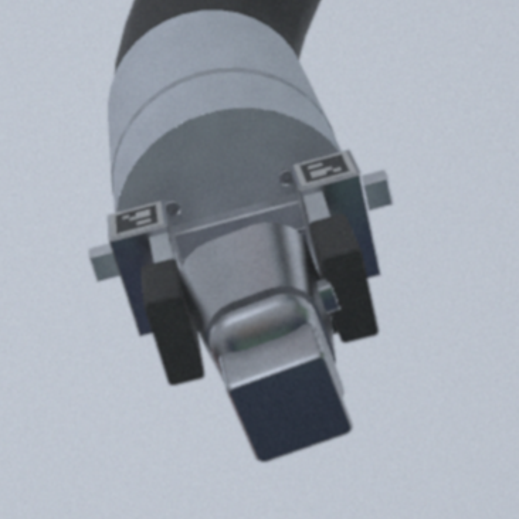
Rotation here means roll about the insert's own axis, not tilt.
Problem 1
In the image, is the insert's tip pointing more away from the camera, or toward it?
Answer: Toward
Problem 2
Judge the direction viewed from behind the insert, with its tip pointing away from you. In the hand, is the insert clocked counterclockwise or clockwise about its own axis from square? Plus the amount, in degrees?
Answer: Clockwise, 6.1°
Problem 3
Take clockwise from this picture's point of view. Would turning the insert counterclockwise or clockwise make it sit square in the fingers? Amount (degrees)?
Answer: Clockwise, 6.1°
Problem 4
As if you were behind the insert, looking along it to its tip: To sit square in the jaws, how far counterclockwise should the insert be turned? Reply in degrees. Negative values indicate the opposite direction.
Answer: 6.1
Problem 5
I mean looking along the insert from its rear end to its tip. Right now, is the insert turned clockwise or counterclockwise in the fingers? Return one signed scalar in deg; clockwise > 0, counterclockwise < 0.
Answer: 6.1
